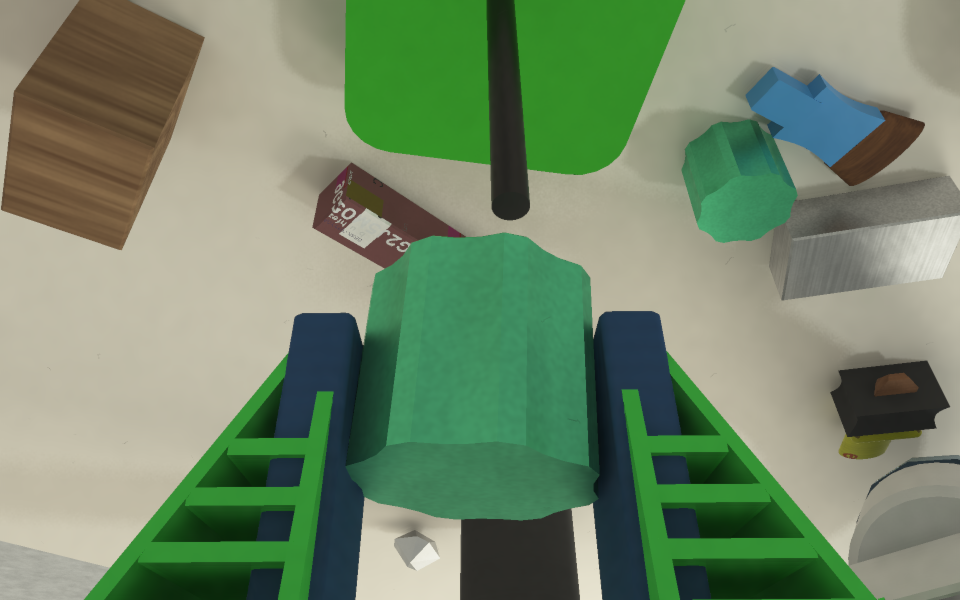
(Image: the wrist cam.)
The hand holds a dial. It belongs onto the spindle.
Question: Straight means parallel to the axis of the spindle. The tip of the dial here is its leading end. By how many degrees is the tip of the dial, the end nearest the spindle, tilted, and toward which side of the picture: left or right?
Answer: 3° to the right

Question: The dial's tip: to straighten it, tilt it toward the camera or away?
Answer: Away, by 6°.

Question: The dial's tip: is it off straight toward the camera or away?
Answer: Toward, by 6°.

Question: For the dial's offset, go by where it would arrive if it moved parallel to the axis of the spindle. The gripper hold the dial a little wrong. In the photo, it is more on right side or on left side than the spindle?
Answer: Left side
